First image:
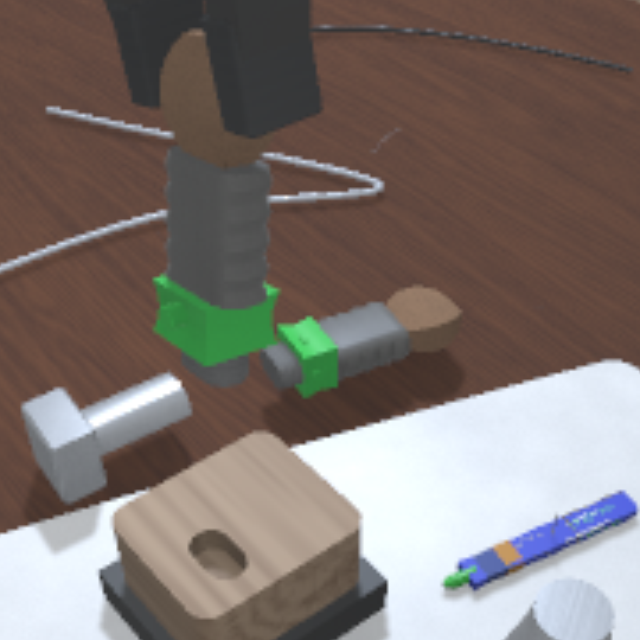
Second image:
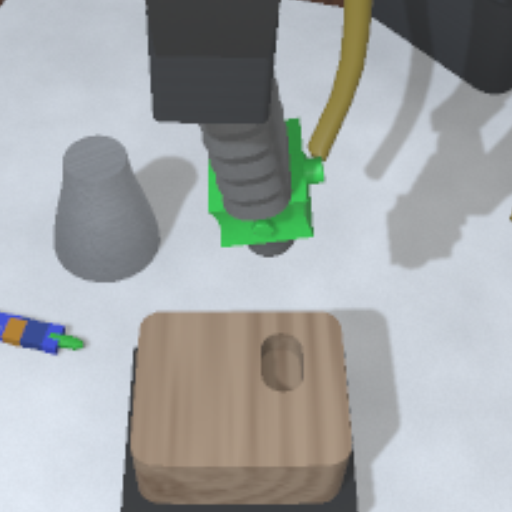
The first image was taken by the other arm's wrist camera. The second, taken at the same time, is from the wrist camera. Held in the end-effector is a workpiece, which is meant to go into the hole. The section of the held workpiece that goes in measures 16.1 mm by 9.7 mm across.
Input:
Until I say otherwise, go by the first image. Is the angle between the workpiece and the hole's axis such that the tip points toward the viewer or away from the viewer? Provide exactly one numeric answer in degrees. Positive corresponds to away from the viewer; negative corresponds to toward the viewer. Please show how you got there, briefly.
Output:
Tip at (214, 369)
50 mm back along its center line: (218, 124)
If it were straight, that would be at (192, 146)
The difference has a component of 25.3 px away from the viewer
At about 2.62 px/mm, that's 25.3 / 2.62 = 9.7 mm
Its tail end leans asin(9.7 / 50) = 11° that way, so its tip points toward the viewer
Answer: -11
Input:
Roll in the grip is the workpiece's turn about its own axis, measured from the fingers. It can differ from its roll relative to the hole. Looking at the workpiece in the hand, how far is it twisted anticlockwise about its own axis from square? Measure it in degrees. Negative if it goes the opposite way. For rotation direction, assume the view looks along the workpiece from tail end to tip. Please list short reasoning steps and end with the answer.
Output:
Across its tip, its midline runs from (194, 375) to (233, 362)
Square in the fingers, that would run from (194, 375) to (233, 363)
So it's rolled about 1° anticlockwise
Answer: 1
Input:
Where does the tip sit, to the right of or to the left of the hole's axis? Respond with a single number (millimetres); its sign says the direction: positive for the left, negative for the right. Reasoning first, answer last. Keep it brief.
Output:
Tip at (214, 369), hole at (218, 554)
Gap along the axis ≈ 52.9 mm
Pushed straight in, it lands at (231, 540)
Its miss has a component of 14.6 px to the right
Scale that way ≈ 4.27 px/mm
Offset = 14.6 / 4.27 = 3.4 mm
Answer: -3.4
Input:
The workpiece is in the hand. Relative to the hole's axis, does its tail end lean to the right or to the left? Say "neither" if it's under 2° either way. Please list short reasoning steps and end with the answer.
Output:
Tip at (214, 369)
50 mm back along its center line: (218, 124)
If it were straight, that would be at (192, 146)
The difference has a component of 28.7 px to the right
At about 5.84 px/mm, that's 28.7 / 5.84 = 4.9 mm
Its tail end leans asin(4.9 / 50) = 6° that way, so its tip points to the left
Answer: Right
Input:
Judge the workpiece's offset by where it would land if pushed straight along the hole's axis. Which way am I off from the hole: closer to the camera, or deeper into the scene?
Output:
Deeper into the scene.
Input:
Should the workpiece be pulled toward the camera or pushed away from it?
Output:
pulled
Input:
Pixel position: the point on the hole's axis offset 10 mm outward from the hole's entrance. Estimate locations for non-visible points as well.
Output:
(214, 526)
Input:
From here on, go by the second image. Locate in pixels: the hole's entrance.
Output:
(282, 361)
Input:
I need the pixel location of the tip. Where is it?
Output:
(270, 222)
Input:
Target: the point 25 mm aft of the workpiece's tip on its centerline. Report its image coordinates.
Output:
(249, 140)
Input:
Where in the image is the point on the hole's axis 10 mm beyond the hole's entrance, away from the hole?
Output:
(284, 339)
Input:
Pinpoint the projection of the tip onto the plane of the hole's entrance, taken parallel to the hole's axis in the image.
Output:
(261, 367)
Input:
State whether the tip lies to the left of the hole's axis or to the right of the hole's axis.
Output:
Left
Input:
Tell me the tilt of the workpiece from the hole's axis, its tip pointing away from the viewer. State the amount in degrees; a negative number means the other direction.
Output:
8
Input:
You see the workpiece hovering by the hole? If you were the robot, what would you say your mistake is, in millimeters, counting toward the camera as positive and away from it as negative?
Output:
+2.1 mm
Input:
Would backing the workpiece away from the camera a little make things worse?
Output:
No
